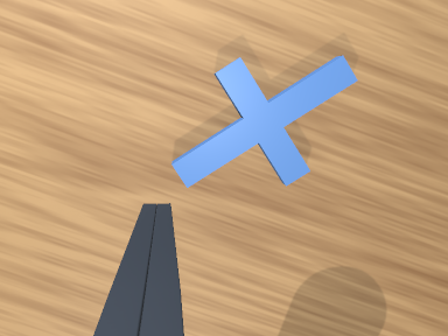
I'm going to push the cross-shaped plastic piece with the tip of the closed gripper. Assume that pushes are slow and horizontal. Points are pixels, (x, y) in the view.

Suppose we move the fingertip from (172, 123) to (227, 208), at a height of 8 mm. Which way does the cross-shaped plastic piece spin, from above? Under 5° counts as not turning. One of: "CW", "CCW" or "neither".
CCW

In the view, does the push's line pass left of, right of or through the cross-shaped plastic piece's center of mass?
Left of it

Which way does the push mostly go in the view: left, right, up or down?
down
